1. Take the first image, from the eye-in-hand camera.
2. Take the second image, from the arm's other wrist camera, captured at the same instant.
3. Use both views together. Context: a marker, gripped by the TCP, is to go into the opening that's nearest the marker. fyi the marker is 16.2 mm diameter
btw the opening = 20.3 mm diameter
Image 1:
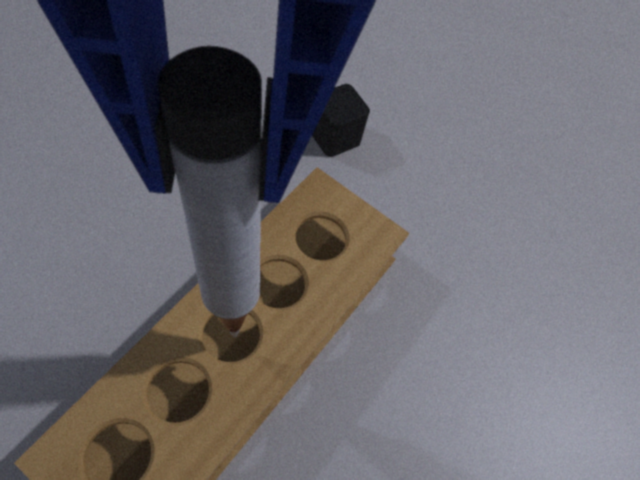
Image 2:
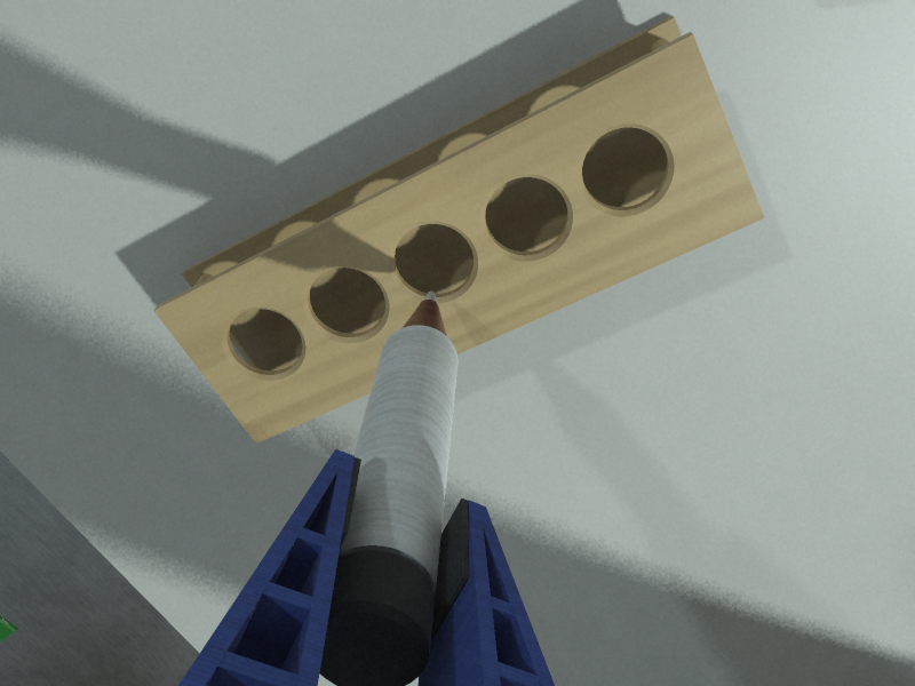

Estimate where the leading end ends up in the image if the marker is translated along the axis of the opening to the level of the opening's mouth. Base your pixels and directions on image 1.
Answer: (235, 343)
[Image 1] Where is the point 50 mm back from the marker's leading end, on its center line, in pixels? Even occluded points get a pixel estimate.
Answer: (228, 265)
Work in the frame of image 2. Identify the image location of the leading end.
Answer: (431, 294)
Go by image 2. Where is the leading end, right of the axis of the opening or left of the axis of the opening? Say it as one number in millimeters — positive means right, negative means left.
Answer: 0.7
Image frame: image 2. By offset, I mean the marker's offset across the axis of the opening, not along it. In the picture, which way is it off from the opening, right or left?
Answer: right
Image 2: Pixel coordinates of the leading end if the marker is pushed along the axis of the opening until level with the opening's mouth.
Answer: (433, 278)
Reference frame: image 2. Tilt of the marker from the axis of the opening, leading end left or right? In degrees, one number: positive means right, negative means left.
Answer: 0.6
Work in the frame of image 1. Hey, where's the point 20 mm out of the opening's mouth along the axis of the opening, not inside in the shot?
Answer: (229, 312)
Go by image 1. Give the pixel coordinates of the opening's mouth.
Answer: (231, 332)
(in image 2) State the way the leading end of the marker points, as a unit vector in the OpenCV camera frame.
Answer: [0.05, -0.45, 0.89]
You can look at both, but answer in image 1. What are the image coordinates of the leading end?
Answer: (234, 334)
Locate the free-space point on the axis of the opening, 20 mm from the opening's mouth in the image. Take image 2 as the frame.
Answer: (427, 298)
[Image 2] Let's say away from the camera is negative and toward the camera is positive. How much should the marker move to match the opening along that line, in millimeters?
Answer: +4.0 mm
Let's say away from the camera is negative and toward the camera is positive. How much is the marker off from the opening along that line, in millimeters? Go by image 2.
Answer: -4.0 mm
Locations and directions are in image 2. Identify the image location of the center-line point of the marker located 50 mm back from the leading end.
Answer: (412, 398)
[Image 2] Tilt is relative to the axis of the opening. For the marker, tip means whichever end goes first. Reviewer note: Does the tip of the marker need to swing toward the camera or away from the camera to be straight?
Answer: The tip needs to swing 1.9° toward the camera.
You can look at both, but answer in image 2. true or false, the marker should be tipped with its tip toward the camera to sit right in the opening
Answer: true
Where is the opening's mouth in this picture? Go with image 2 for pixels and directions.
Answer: (433, 263)
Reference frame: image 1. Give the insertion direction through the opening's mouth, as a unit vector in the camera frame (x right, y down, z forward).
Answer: [-0.12, 0.47, 0.87]
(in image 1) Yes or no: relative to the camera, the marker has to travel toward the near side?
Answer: No
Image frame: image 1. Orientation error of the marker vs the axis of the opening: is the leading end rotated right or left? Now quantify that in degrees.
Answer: Right, 0.9 degrees
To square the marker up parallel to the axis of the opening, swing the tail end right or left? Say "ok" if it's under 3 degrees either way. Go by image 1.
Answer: ok
